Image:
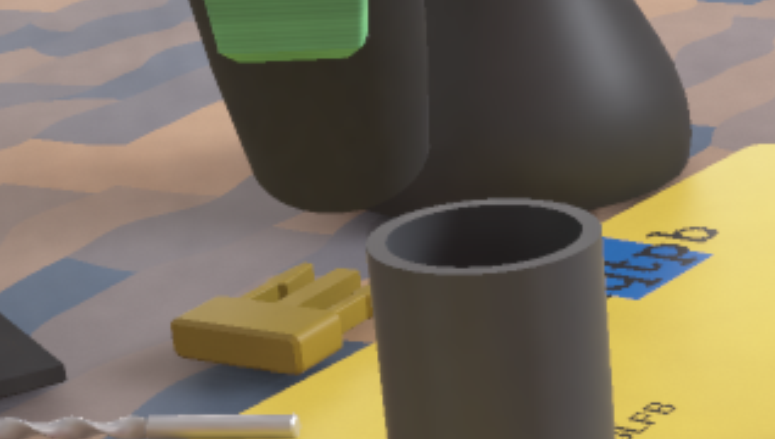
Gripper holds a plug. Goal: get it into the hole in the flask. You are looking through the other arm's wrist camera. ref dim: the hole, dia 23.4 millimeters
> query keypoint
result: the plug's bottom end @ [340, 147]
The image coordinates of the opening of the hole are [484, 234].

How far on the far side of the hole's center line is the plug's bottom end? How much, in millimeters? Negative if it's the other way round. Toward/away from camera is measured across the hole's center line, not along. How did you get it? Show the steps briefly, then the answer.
Lower end at [340, 147], hole at [484, 234]
Gap along the axis ≈ 13.7 mm
Pushed straight in, it lands at [353, 261]
Its miss has a component of 14.6 px nearer to the camera
Scale that way ≈ 2.71 px/mm
Offset = 14.6 / 2.71 = 5.4 mm
Final answer: -5.4

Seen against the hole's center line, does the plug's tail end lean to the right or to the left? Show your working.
Lower end at [340, 147]
10 mm back along its center line: [327, 84]
If it were straight, that would be at [330, 62]
The difference has a component of 4.2 px to the left
At about 9.26 px/mm, that's 4.2 / 9.26 = 0.5 mm
Its tail end leans asin(0.5 / 10) = 3° that way, so its lower end points to the right
Final answer: Left

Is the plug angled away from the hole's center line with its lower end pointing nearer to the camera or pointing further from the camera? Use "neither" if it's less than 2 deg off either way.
Further
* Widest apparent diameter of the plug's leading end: 181 px
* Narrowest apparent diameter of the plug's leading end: 126 px
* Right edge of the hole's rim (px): [582, 226]
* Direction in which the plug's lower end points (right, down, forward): [-0.05, 0.63, 0.78]
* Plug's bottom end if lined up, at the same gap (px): [475, 124]
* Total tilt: 30 deg
